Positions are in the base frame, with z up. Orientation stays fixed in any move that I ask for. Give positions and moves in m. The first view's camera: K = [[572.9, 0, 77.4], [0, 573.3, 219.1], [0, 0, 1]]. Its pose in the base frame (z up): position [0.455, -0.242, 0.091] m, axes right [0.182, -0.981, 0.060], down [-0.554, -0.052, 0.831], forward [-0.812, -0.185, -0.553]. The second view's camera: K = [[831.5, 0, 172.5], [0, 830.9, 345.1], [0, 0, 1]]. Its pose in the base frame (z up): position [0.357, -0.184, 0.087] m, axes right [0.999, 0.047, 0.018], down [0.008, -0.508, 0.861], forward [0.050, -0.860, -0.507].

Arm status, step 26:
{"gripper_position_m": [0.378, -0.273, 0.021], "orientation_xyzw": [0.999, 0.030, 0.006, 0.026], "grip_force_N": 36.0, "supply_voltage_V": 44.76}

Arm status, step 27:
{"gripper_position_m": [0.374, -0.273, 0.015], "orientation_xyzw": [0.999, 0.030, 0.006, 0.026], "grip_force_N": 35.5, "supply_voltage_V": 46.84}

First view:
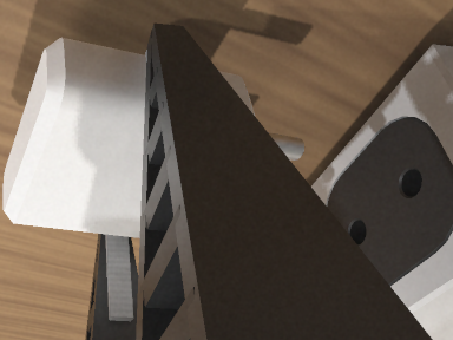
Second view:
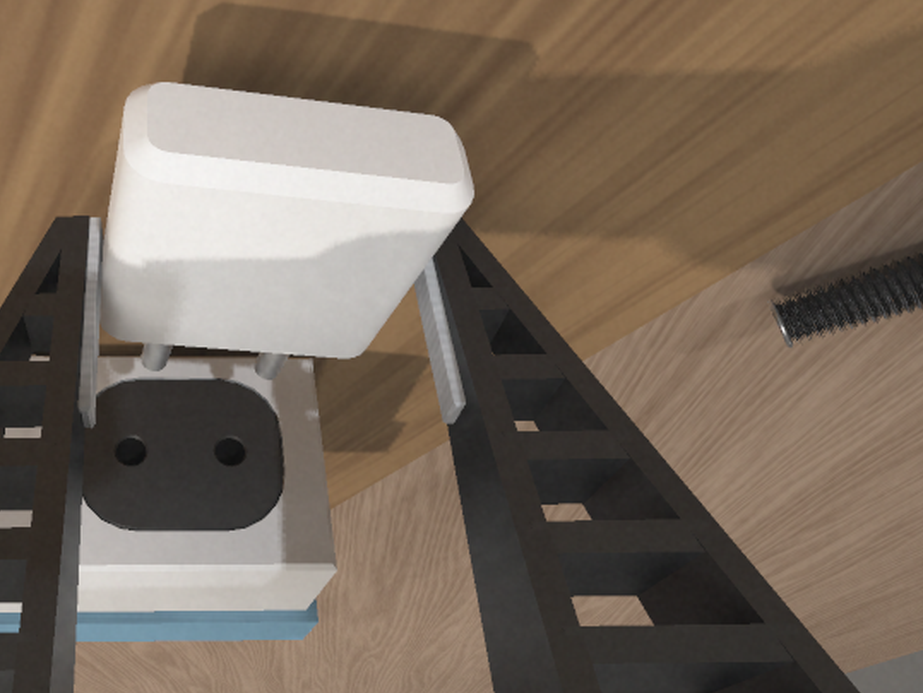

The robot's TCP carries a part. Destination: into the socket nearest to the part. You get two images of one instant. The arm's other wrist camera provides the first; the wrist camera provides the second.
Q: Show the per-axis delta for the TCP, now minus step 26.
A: [-0.004, 0.000, -0.006]
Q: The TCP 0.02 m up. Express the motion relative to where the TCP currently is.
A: [0.000, 0.000, 0.020]
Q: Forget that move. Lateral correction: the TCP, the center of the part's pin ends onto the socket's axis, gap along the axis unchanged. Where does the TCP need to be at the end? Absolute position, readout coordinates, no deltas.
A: [0.371, -0.273, 0.019]
